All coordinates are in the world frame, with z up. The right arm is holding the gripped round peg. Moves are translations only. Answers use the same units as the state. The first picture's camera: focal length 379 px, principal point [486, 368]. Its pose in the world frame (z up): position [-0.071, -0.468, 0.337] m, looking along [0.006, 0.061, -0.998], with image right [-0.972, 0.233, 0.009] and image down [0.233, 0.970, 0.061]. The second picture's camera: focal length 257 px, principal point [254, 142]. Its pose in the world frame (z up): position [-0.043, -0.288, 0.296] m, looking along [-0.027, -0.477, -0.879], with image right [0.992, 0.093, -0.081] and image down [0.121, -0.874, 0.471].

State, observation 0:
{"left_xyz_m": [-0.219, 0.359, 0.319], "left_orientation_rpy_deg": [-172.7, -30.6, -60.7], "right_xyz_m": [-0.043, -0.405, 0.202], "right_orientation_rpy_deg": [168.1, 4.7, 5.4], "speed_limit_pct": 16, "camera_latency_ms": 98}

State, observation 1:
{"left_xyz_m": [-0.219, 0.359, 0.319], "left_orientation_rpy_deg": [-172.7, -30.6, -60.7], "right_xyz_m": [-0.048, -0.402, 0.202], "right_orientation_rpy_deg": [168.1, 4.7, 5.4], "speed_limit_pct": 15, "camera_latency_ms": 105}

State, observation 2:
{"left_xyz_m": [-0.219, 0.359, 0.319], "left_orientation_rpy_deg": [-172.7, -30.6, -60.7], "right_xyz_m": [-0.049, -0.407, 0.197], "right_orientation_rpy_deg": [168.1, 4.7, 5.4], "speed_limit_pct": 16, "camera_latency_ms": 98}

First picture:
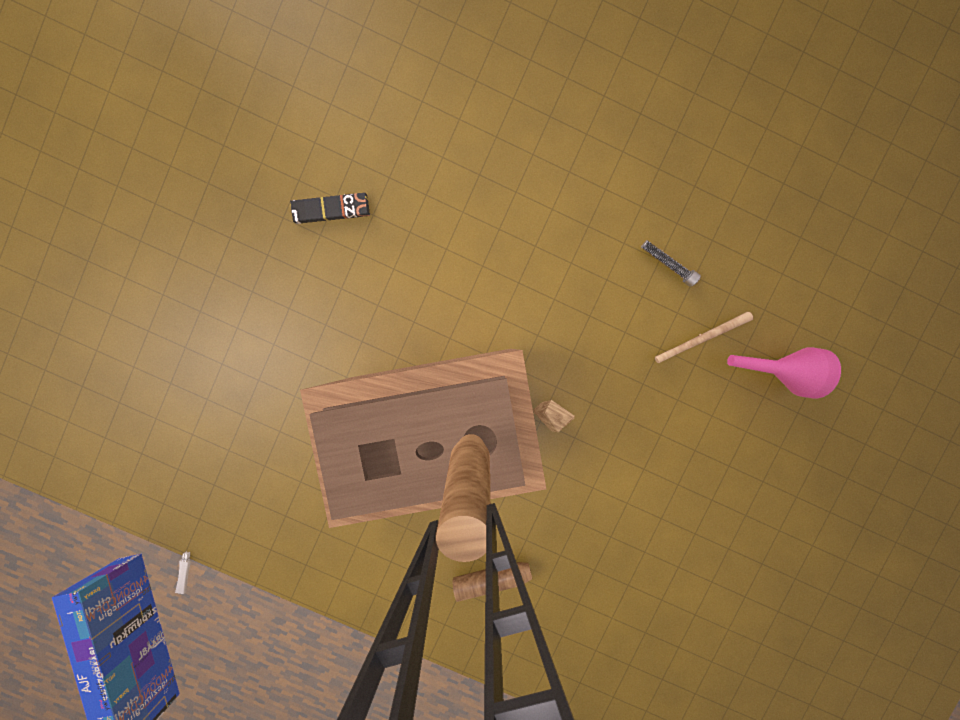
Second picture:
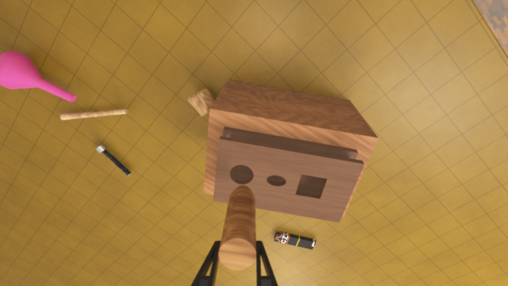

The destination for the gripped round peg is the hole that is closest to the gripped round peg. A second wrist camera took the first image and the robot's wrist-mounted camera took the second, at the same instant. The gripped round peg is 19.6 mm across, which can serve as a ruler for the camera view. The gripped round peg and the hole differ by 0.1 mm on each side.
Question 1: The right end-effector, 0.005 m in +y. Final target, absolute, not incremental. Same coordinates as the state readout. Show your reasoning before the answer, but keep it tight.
Now at [-0.049, -0.407, 0.197]
Move by [0.000, 0.005, 0.000]
x: -0.049 + 0.000 = -0.049
y: -0.407 + 0.005 = -0.402
z: 0.197 + 0.000 = 0.197
Answer: [-0.049, -0.402, 0.197]
